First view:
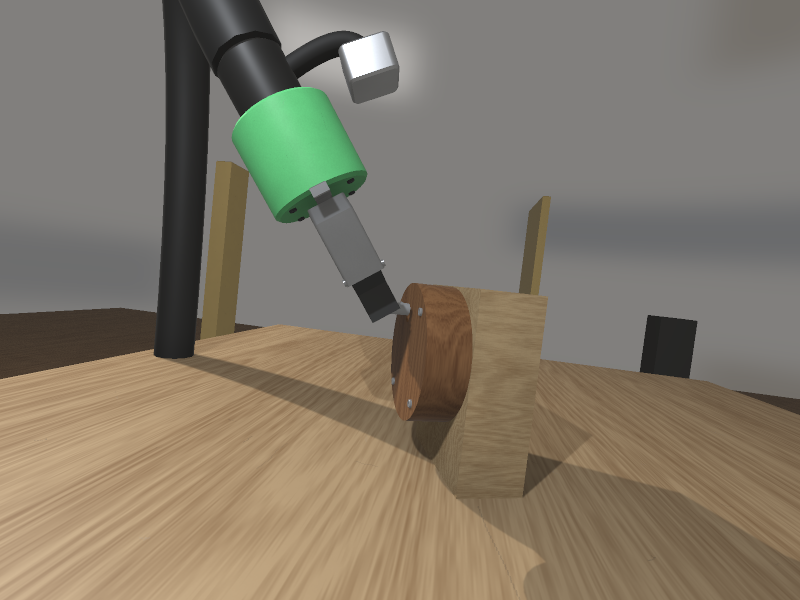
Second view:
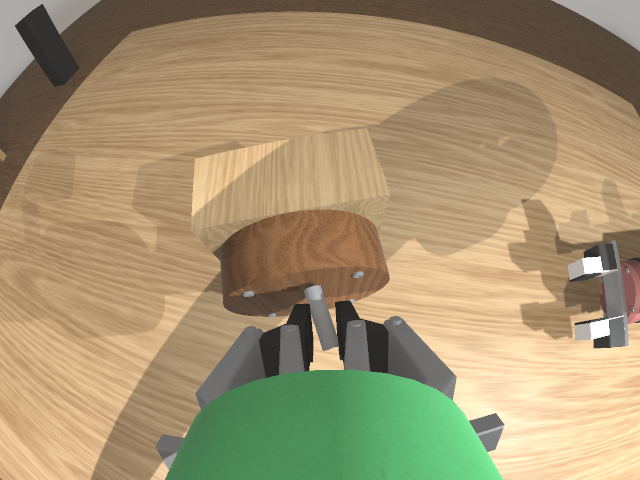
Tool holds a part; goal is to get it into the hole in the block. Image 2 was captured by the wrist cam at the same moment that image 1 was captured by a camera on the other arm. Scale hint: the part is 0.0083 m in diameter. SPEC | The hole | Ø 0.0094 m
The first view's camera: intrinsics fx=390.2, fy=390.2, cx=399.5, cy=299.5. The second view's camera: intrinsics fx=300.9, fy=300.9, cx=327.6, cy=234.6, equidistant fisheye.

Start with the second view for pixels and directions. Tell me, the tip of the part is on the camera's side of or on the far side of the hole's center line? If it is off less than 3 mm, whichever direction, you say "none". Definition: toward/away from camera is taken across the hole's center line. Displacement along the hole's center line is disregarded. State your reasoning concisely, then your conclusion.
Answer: The second view: leading end at (312, 288), hole at (290, 289)
The first view: leading end at (408, 309), hole at (407, 316)
Let g be the gap along the axis, d the offset away from the second view's camera, and s the offset to the right in the second view
s ≈ 10.6 mm
In the second view it looks 1.2 mm out along the axis: 0.96 g + 0.27 d - 0.01 s = 1.2
In the first view it looks -4.6 mm across the axis (down is positive): 0.99 d + 0.14 s = -4.6
Solving: g = 3.1 mm, d = -6.1 mm
Answer: Camera's side

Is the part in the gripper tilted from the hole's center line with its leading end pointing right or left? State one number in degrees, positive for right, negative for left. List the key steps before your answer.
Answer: Leading end at (312, 288)
20 mm back along its center line: (325, 328)
If it were straight, that would be at (319, 329)
The difference has a component of 5.4 px right
At about 2.18 px/mm, that's 5.4 / 2.18 = 2.5 mm
Its rear end leans asin(2.5 / 20) = 7° that way, so its leading end points left
Answer: -7
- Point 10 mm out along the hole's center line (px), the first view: (394, 314)
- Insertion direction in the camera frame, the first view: [0.97, 0.10, 0.22]
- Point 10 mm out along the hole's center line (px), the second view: (293, 308)
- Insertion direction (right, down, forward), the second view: [-0.19, -0.89, 0.42]
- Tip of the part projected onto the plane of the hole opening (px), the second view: (311, 282)
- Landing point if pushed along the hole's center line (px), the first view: (412, 309)

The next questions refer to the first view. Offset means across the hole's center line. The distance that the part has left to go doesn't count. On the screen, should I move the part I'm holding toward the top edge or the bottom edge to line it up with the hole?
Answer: bottom
